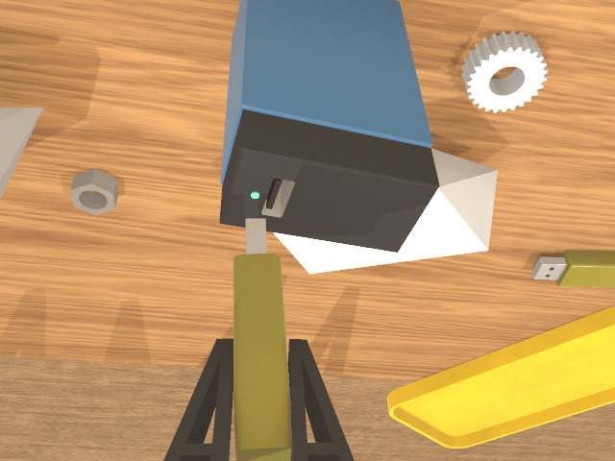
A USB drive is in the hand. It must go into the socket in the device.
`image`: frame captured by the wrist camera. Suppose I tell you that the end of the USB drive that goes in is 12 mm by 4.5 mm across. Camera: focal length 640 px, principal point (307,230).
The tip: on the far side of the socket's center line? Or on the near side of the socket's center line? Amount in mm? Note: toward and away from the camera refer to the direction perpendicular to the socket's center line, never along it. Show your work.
Tip at (255,235), socket at (277,198)
Gap along the axis ≈ 7.2 mm
Pushed straight in, it lands at (256,211)
Its miss has a component of 13.7 px to the far side
Scale that way ≈ 2.91 px/mm
Offset = 13.7 / 2.91 = 4.7 mm
So: far side, 4.7 mm

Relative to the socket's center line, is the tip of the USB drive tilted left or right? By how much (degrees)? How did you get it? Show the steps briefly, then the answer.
Tip at (255,235)
50 mm back along its center line: (262,449)
If it were straight, that would be at (249,449)
The difference has a component of 13.3 px right
At about 5.64 px/mm, that's 13.3 / 5.64 = 2.4 mm
Its back end leans asin(2.4 / 50) = 3° that way, so its tip points left
So: left, 3°

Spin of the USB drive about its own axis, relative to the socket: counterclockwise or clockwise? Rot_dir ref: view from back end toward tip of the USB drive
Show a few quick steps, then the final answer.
Across its tip, its midline runs from (245,235) to (265,234)
Matched to the socket, that would run from (245,233) to (265,236)
So it's rolled about 13° counterclockwise
So: counterclockwise

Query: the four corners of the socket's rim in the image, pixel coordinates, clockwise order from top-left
(273,177), (295,181), (281,217), (260,214)

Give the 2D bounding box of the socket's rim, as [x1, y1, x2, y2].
[260, 177, 295, 217]

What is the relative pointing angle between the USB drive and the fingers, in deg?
17°

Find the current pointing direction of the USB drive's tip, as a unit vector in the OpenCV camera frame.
[-0.08, -0.76, 0.65]

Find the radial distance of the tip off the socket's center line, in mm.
6.9 mm
